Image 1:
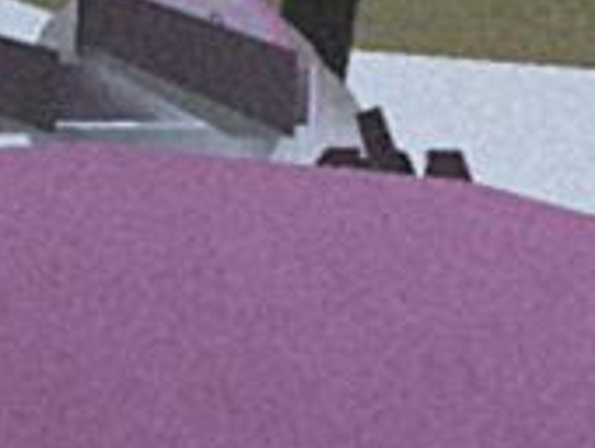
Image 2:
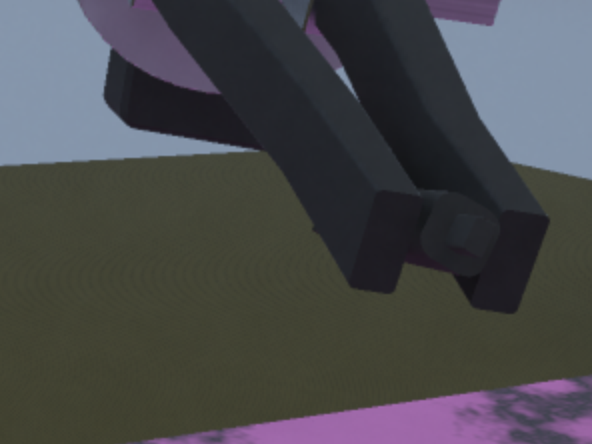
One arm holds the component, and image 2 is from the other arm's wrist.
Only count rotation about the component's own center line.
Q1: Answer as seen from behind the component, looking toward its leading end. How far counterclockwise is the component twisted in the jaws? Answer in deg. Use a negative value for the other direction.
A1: +22.2
